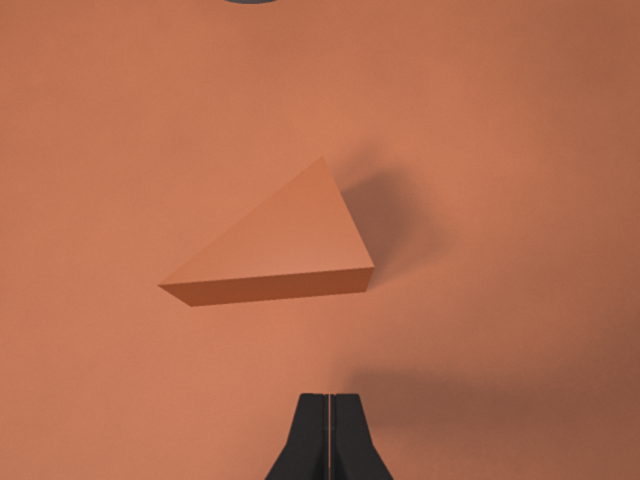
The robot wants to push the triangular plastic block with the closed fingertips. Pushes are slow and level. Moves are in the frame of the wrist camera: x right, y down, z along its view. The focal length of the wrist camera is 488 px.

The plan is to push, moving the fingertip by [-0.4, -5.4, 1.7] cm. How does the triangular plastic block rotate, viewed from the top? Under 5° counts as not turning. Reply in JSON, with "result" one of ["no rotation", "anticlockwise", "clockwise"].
{"result": "anticlockwise"}
